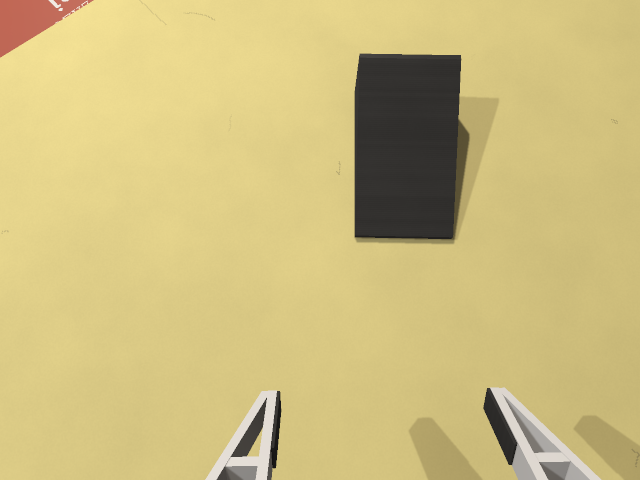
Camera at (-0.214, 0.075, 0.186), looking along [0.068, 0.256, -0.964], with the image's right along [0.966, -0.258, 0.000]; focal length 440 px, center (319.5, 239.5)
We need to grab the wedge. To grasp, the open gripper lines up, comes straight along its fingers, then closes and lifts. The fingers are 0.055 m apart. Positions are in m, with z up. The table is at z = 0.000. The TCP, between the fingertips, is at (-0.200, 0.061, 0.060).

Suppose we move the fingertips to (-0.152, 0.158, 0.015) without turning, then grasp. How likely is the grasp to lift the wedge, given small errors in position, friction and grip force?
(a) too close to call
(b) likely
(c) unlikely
b
